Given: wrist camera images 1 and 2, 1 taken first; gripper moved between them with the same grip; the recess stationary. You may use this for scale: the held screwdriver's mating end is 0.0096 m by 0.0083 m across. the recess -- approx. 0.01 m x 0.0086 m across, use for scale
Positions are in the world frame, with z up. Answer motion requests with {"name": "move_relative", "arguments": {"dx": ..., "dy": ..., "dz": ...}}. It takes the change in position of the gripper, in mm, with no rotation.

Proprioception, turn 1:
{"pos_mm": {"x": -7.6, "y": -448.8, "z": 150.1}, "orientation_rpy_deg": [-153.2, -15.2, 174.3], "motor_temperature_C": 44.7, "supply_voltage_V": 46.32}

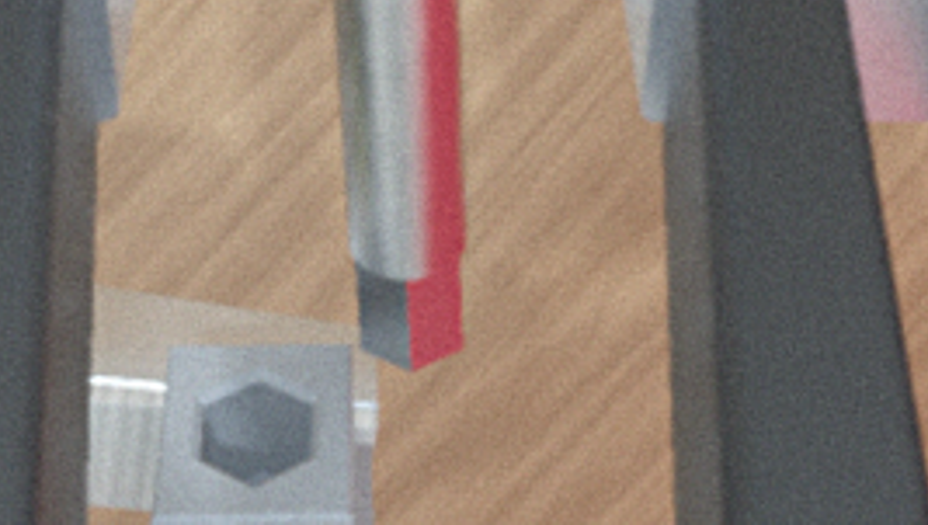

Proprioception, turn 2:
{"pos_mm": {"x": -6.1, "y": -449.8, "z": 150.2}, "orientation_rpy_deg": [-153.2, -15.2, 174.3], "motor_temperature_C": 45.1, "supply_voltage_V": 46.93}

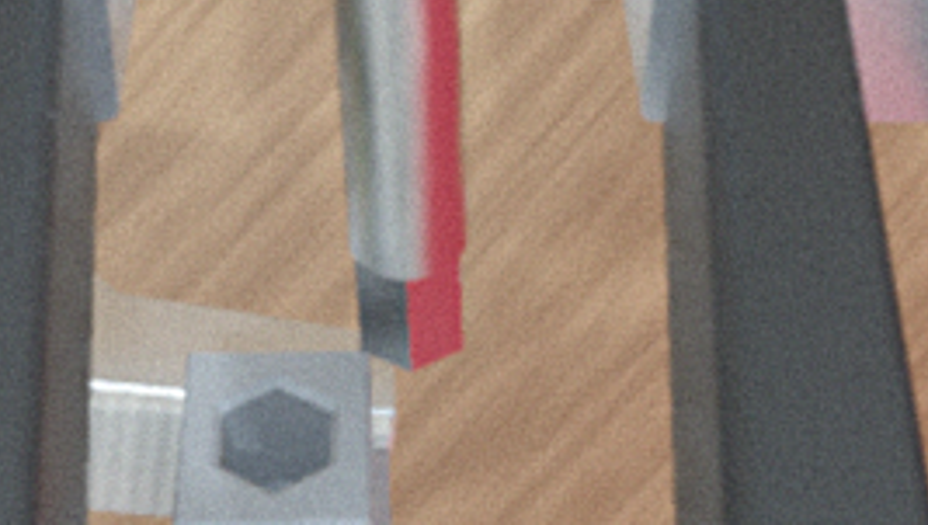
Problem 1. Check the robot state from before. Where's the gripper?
{"x": -6.1, "y": -449.8, "z": 150.2}
